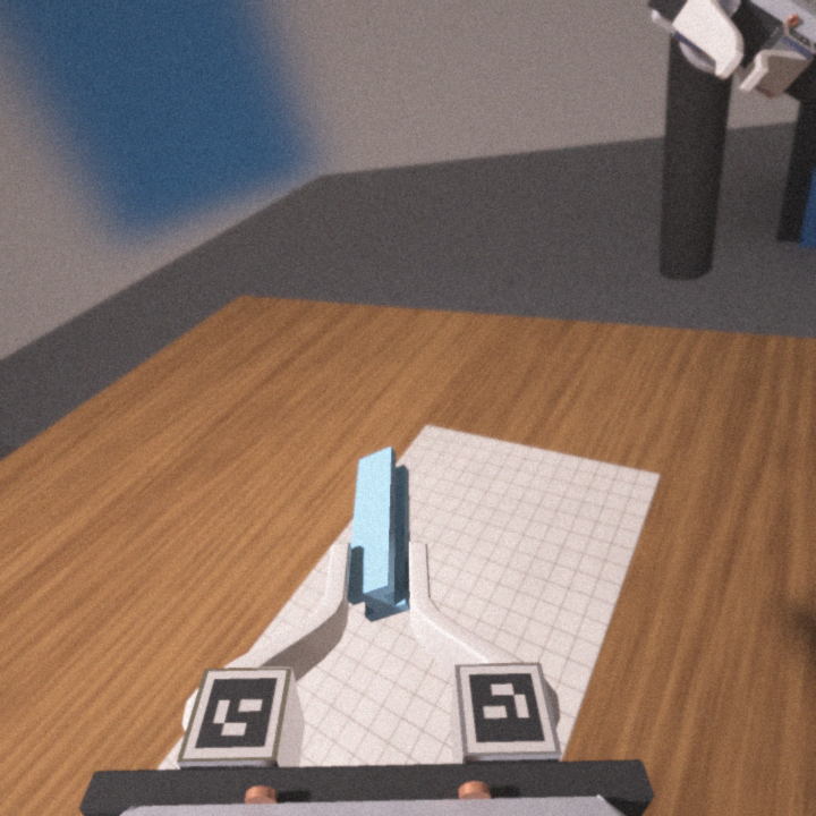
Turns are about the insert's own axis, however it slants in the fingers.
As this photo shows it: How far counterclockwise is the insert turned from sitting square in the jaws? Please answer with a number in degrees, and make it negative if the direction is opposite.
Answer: 28.7

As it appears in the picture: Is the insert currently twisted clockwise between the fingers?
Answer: No

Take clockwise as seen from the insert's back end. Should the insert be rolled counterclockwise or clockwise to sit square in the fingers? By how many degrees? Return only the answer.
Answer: Clockwise, 28.7°

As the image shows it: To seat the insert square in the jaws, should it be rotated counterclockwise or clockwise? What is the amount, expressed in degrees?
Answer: Clockwise, 28.7°
